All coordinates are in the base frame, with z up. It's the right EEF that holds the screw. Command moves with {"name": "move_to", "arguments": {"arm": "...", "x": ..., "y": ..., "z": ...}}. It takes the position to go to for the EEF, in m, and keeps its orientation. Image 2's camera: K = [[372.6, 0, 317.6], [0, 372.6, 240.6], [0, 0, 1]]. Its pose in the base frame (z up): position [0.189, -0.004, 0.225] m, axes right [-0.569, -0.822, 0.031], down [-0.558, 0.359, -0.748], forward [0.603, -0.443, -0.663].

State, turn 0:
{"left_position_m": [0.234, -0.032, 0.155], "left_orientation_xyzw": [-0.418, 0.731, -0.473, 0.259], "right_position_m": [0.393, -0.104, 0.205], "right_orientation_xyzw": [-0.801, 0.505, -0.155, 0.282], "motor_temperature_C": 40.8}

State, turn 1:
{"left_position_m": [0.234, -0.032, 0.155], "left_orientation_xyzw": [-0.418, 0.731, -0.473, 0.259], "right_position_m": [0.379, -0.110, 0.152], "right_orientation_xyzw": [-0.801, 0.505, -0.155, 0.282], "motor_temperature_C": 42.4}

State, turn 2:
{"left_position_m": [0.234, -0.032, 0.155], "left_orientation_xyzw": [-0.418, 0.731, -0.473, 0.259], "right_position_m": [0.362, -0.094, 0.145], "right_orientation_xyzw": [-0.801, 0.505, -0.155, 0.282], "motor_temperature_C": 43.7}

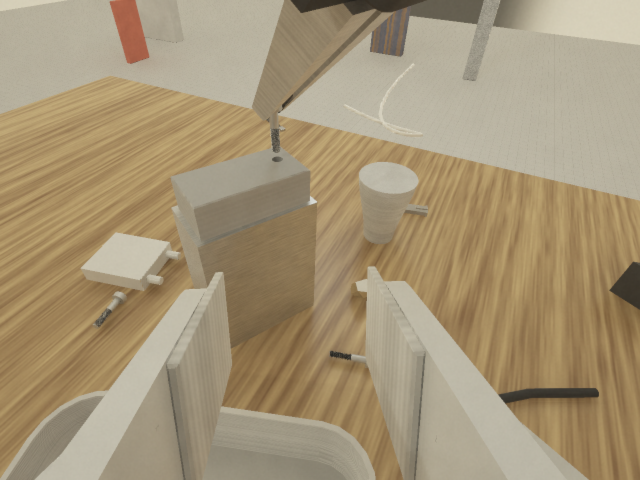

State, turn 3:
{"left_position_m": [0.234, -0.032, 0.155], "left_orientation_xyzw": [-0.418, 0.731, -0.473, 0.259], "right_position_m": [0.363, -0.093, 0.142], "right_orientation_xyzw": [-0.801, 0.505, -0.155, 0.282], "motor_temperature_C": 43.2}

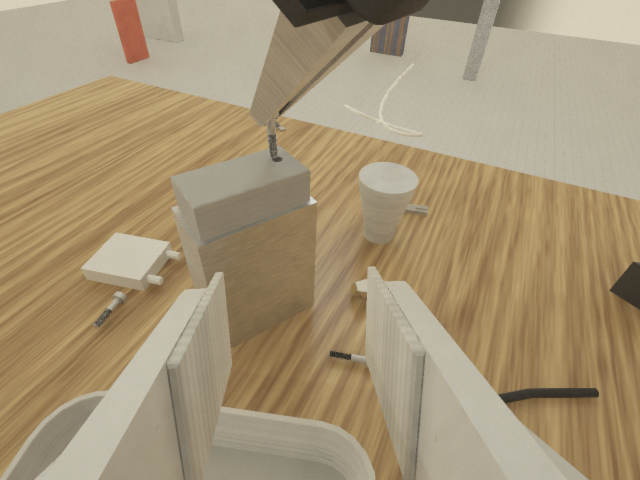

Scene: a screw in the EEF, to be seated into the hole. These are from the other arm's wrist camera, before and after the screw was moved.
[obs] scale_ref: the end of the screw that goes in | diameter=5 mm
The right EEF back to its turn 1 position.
{"name": "move_to", "arguments": {"arm": "right", "x": 0.379, "y": -0.110, "z": 0.152}}
